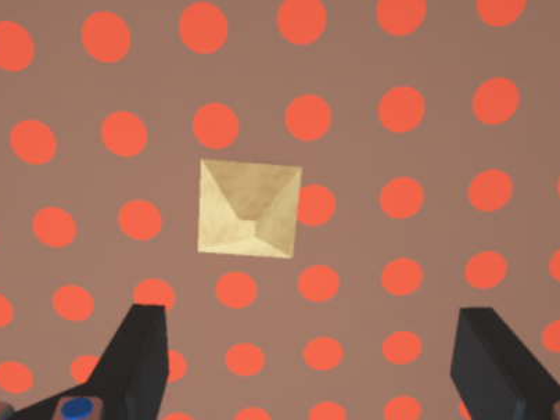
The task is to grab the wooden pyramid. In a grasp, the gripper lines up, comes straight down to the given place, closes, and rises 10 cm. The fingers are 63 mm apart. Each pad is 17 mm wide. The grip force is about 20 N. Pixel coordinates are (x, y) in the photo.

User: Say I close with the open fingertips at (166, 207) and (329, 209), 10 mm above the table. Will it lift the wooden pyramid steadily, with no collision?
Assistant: No.
